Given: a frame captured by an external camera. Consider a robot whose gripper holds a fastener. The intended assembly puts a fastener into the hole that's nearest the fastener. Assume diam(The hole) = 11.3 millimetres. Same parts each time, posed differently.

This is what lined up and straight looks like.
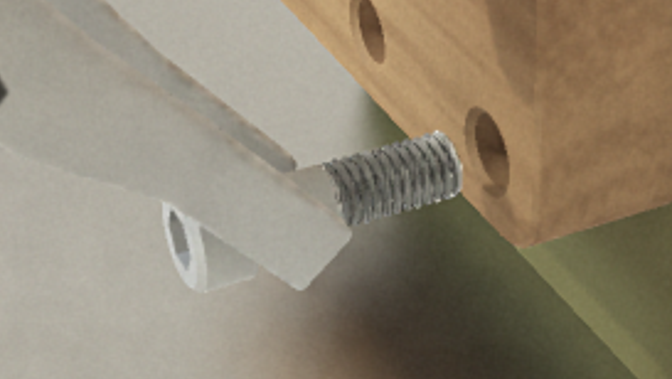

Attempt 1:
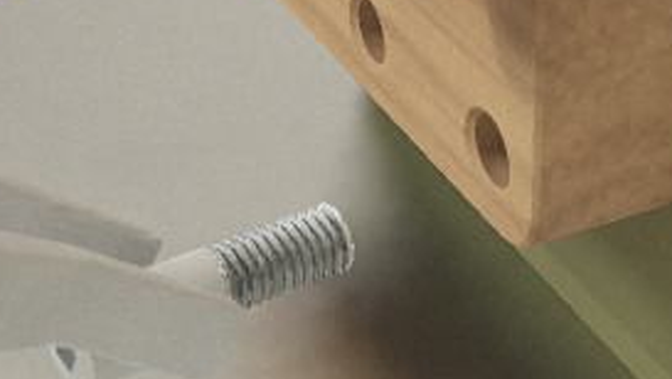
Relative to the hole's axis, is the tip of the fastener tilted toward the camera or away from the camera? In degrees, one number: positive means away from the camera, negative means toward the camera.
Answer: +6

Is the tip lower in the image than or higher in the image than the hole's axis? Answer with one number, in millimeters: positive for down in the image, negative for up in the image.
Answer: +5.4

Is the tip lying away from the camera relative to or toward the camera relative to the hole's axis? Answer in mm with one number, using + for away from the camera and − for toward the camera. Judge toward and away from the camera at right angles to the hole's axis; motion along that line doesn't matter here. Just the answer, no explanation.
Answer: -2.9
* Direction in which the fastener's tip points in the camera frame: [0.84, -0.27, 0.46]

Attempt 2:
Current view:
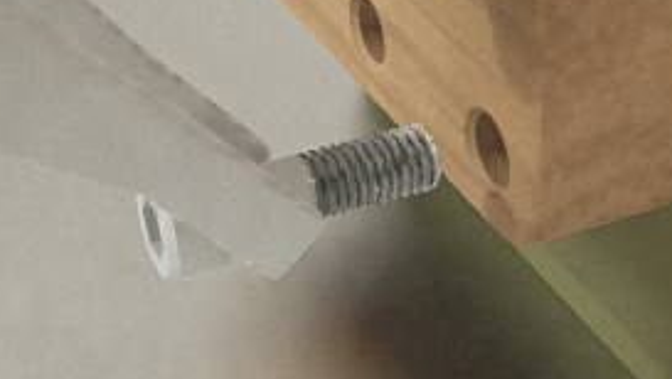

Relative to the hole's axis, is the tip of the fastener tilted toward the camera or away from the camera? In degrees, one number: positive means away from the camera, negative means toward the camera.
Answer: -1

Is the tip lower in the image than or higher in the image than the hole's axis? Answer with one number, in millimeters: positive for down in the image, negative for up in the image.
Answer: -2.0

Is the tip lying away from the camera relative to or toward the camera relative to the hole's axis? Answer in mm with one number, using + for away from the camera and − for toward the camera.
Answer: -0.6
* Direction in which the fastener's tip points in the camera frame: [0.91, -0.22, 0.35]

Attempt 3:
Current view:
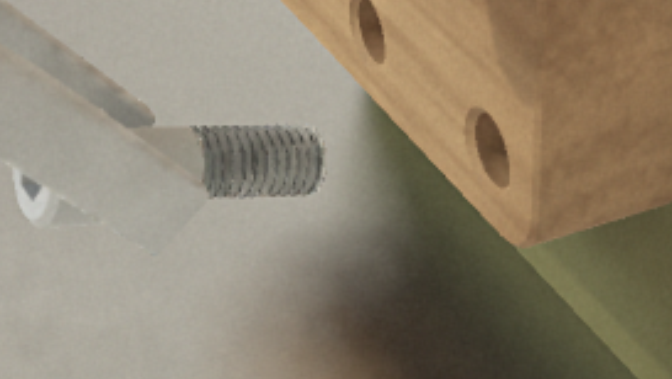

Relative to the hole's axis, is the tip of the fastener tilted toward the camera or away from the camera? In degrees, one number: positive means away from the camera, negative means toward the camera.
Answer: +12

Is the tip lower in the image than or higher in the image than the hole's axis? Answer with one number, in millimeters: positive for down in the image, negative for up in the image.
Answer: -5.6
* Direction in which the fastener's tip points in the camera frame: [0.85, 0.02, 0.53]

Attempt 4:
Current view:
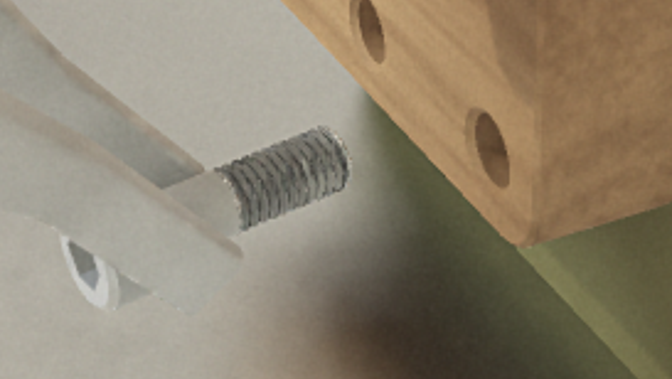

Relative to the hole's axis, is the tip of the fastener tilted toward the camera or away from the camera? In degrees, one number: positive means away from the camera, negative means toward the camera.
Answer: +9

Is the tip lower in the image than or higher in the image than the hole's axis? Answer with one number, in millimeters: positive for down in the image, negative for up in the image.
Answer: -5.3

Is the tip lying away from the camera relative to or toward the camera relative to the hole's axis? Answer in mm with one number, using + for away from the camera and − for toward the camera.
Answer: +7.9
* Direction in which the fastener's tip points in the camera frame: [0.81, -0.30, 0.51]

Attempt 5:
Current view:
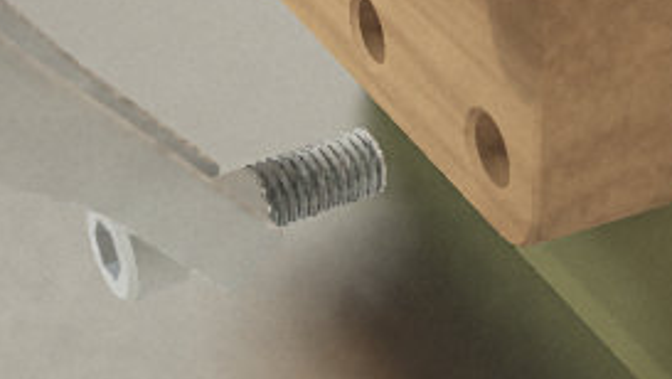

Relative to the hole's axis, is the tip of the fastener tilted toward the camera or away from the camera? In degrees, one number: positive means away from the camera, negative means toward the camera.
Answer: +4

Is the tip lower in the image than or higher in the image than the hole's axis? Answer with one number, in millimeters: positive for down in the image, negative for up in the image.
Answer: -3.5

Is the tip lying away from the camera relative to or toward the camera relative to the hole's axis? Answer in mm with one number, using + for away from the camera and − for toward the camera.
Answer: +3.9
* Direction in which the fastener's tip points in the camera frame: [0.86, -0.27, 0.44]
